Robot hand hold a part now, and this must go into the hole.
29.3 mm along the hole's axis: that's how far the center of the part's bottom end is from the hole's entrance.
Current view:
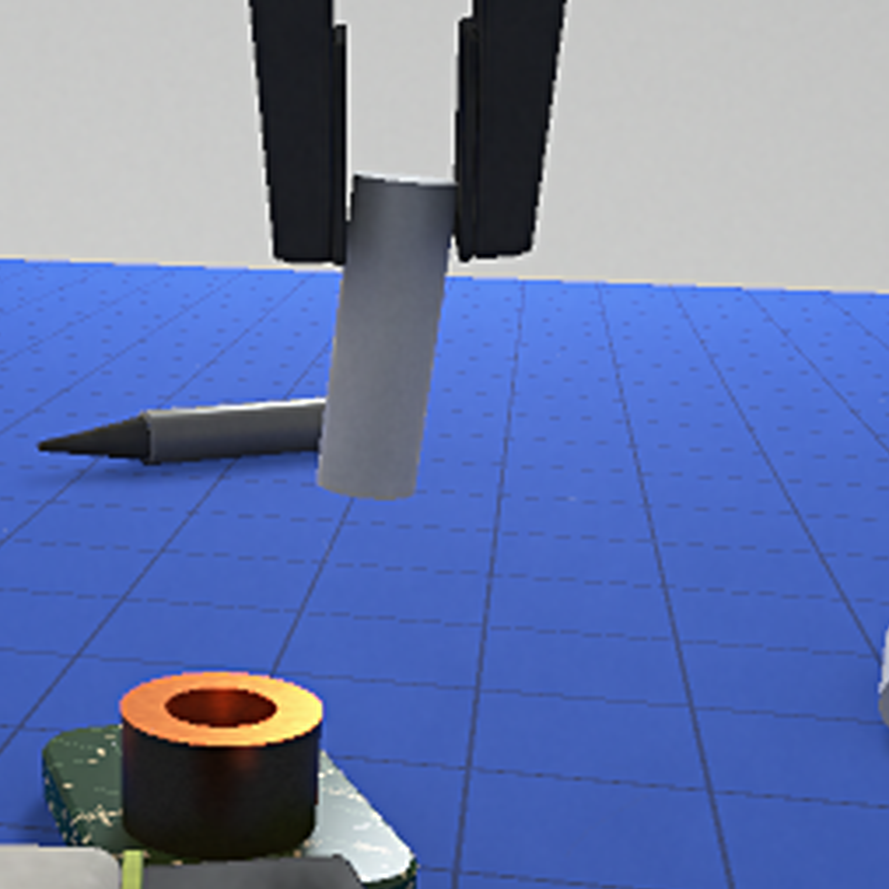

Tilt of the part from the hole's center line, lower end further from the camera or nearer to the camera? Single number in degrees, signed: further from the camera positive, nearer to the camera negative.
+1
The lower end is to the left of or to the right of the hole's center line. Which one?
right
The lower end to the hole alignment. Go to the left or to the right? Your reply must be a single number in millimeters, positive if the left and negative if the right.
+16.5
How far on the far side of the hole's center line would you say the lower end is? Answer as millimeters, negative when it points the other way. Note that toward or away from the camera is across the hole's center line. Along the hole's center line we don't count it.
-1.9
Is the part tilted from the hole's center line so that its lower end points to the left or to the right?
left
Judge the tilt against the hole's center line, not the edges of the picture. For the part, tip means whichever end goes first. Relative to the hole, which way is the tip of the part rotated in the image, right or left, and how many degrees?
Left, 4 degrees
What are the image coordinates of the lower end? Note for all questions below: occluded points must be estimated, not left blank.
[365, 486]
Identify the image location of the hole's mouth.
[221, 706]
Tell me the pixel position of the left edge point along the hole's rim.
[164, 704]
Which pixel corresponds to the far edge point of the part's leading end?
[364, 474]
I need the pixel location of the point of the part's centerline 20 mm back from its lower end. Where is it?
[388, 312]
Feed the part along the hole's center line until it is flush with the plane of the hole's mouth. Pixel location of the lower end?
[351, 717]
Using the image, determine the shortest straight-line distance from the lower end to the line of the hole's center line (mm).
16.6
